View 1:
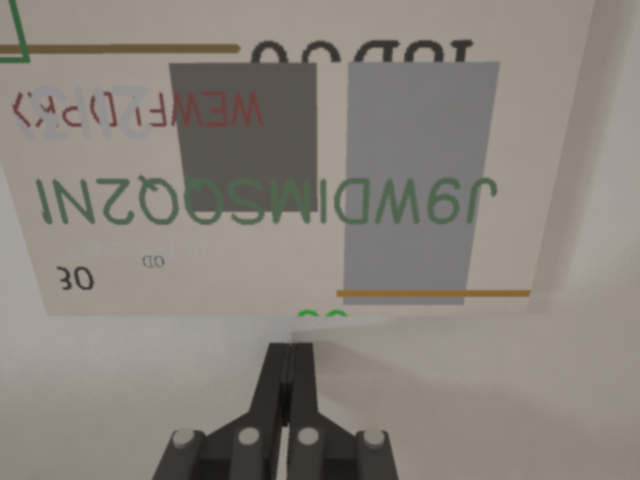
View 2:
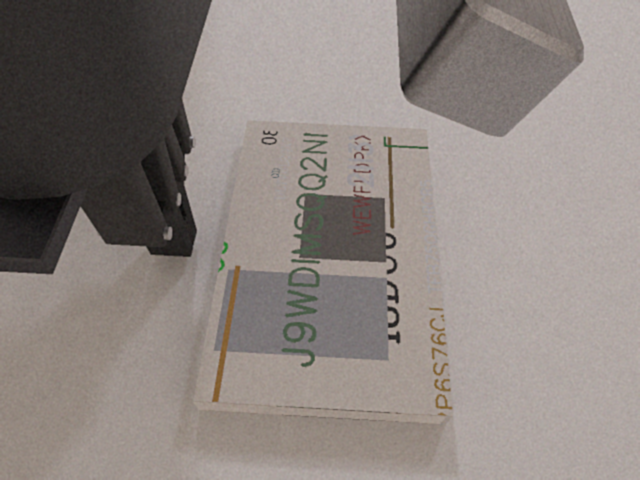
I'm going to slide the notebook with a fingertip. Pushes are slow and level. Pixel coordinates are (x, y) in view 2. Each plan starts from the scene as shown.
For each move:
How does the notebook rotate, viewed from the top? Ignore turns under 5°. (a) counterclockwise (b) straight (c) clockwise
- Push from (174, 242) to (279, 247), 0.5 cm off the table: b
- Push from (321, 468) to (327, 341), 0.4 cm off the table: b
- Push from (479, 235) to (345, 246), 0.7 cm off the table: b
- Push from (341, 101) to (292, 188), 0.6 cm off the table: a
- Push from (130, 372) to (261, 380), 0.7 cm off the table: a
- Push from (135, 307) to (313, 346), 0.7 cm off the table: a
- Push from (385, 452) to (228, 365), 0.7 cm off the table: c
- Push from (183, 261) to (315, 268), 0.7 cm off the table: a
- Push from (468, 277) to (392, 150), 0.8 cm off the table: a
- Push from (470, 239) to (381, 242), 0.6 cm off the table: b
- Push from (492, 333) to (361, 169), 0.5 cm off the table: a
